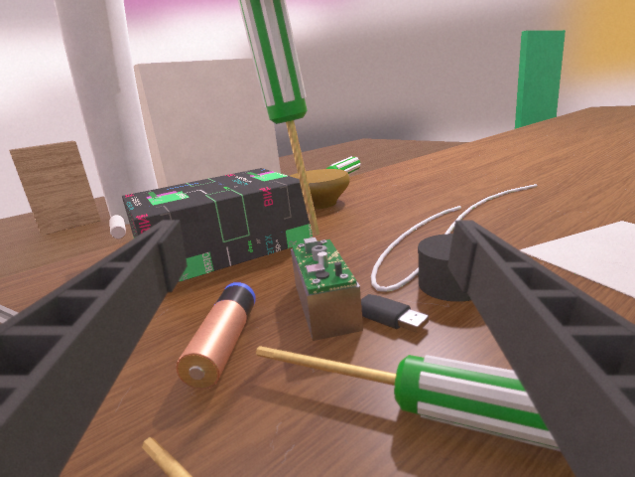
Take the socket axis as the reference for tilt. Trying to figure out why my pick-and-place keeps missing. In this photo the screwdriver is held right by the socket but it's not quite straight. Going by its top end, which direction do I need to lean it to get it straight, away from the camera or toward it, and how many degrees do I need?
Toward the camera, 2°

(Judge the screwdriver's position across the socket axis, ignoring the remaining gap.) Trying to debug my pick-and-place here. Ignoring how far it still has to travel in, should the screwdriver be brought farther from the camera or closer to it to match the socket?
Closer

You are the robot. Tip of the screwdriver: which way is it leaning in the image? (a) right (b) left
a
